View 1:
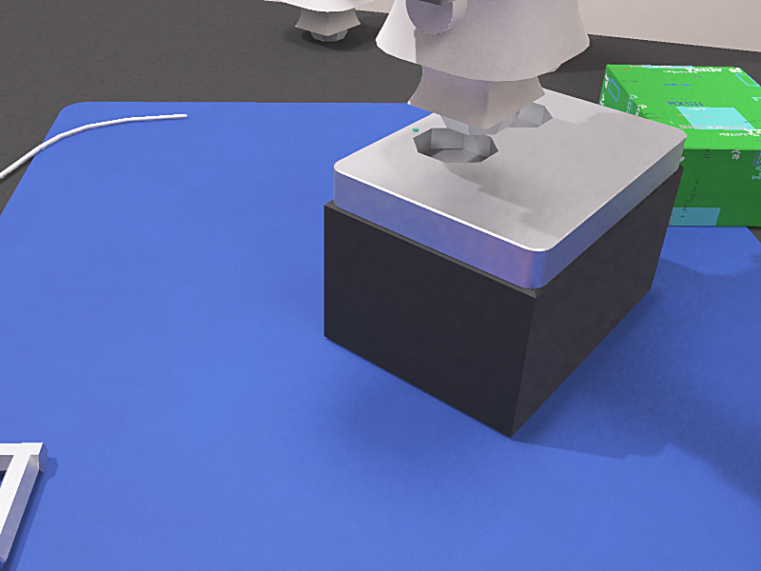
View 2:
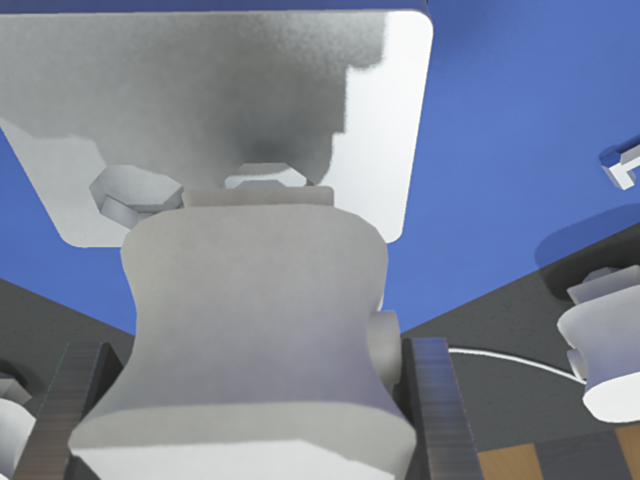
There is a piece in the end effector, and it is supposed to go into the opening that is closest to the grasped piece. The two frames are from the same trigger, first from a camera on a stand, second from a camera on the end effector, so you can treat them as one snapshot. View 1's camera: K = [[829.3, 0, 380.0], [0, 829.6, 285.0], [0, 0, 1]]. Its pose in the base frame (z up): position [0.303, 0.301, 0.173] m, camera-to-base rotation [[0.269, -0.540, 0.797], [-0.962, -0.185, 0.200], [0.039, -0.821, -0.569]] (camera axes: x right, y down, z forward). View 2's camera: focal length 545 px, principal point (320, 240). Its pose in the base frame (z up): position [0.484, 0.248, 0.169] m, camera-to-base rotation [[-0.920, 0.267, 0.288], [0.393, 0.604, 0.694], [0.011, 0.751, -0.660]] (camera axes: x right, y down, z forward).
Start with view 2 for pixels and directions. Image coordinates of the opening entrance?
(268, 198)

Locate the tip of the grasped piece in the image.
(263, 207)

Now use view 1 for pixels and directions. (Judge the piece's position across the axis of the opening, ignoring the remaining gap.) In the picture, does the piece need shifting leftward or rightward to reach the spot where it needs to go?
It needs shifting leftward.

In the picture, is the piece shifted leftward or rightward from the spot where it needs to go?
It's shifted rightward.

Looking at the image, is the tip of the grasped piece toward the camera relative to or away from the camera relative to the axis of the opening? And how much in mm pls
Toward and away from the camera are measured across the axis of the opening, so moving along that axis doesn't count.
3.0 mm toward

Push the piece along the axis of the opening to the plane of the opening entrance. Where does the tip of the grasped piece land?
(472, 150)

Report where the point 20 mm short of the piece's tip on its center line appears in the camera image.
(481, 55)

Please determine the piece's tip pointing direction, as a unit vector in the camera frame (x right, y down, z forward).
[-0.03, 0.81, 0.58]

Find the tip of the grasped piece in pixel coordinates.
(475, 121)

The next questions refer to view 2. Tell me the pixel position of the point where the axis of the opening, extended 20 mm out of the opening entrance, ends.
(263, 255)

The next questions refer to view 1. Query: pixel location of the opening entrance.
(455, 144)

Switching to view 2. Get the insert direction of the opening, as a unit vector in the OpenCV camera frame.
[-0.01, -0.75, 0.66]

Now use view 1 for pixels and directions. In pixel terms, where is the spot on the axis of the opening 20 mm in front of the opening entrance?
(461, 82)

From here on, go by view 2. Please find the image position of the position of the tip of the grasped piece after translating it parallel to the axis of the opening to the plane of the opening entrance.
(265, 181)

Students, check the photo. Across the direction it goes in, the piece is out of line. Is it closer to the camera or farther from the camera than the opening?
Closer

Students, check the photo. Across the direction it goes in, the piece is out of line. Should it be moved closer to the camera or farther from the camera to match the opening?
Farther
